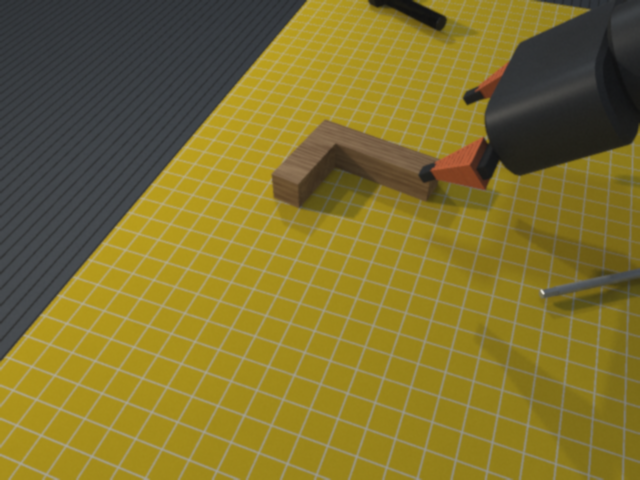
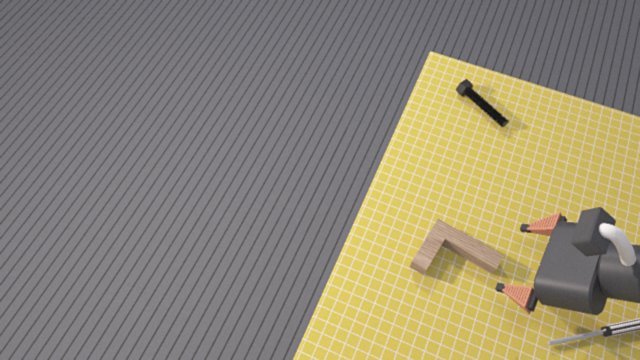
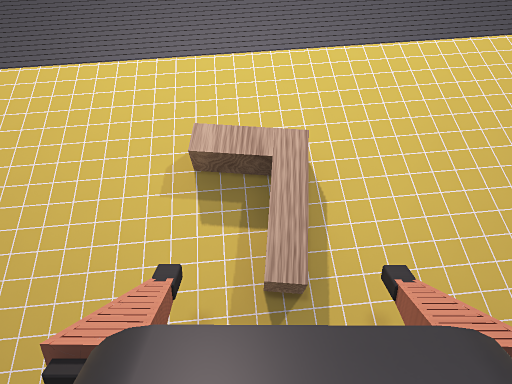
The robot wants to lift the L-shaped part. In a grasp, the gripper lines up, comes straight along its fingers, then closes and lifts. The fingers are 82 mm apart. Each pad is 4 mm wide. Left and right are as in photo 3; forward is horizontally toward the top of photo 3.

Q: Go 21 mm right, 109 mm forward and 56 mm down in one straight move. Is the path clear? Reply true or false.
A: false
